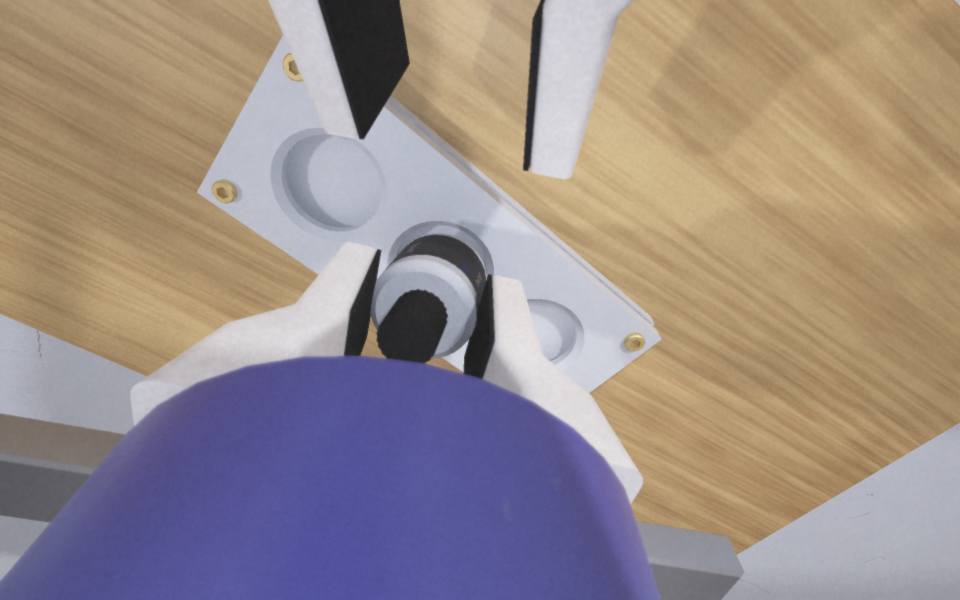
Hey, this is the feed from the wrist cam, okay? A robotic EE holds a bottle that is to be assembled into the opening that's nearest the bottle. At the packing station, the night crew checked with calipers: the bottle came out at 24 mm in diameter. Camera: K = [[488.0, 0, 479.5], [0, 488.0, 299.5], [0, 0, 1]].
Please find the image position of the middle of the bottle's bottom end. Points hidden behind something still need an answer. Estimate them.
(442, 275)
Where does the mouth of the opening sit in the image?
(440, 270)
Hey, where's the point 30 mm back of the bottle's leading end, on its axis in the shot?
(415, 325)
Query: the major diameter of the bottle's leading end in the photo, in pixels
76 px
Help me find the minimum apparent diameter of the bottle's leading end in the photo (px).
70 px
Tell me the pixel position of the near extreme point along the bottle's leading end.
(450, 240)
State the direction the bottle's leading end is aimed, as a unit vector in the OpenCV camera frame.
[0.12, -0.39, 0.91]
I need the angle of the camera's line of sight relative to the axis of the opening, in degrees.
29°
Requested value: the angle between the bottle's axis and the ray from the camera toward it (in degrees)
23°
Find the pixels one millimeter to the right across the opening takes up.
3.7
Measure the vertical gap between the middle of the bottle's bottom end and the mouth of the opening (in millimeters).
5 mm
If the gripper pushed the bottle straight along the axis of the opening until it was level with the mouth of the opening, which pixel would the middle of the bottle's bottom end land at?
(444, 266)
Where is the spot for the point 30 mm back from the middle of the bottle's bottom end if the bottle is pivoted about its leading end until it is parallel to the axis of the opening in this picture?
(426, 344)
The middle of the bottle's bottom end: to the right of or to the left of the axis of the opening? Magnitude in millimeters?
right, 1 mm
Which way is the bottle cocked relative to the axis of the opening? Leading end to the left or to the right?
right
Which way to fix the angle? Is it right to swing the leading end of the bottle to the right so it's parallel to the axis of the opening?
no
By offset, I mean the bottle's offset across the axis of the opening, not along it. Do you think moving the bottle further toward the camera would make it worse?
Yes
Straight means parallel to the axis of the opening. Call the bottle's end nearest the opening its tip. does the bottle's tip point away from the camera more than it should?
yes
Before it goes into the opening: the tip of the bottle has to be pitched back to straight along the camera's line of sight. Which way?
Toward the lens
